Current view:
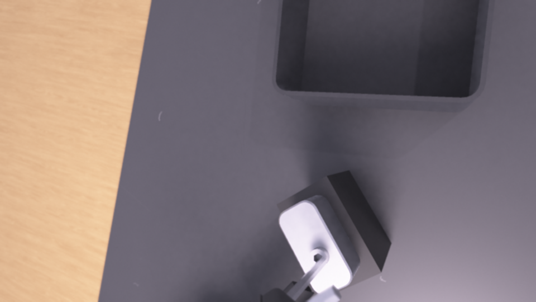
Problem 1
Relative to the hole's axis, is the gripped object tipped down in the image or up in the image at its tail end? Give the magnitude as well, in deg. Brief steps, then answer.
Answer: Tip at (323, 261)
30 mm back along its center line: (304, 281)
If it were straight, that would be at (304, 282)
The difference has a component of 0.6 px up in the image
At about 2.55 px/mm, that's 0.6 / 2.55 = 0.2 mm
Its tail end leans asin(0.2 / 30) = 0° that way
Answer: 0 deg
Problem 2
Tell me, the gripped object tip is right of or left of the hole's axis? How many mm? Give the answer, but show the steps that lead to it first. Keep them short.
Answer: Tip at (323, 261), hole at (318, 258)
Gap along the axis ≈ 0.2 mm
Pushed straight in, it lands at (323, 261)
Its miss has a component of 5.1 px right
Scale that way ≈ 2.1 px/mm
Offset = 5.1 / 2.1 = 2.4 mm
Answer: Right, 2.4 mm
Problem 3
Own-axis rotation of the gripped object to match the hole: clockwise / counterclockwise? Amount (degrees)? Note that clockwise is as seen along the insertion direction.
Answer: Unclear from this view: probably between 14 deg clockwise and 15 deg counterclockwise. A closer look or another angle would help.
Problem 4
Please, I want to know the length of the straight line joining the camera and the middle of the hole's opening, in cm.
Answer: 18.4 cm
